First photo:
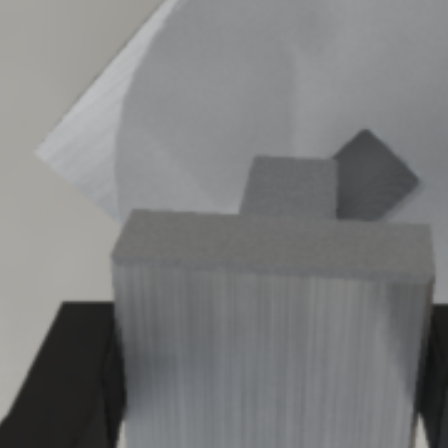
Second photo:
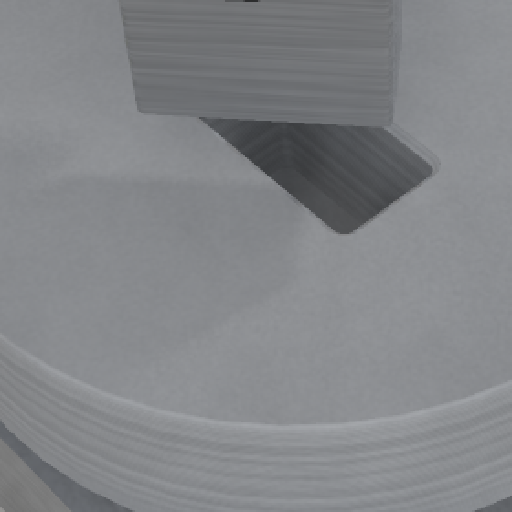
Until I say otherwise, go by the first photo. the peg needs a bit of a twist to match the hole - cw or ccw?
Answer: cw

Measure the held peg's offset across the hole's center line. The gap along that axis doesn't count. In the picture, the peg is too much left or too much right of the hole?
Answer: Too much left

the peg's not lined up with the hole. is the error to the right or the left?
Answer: to the left

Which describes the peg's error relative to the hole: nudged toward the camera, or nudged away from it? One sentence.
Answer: It's nudged toward the camera.

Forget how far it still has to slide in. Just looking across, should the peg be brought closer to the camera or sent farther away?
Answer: farther away

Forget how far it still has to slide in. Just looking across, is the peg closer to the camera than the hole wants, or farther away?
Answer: closer
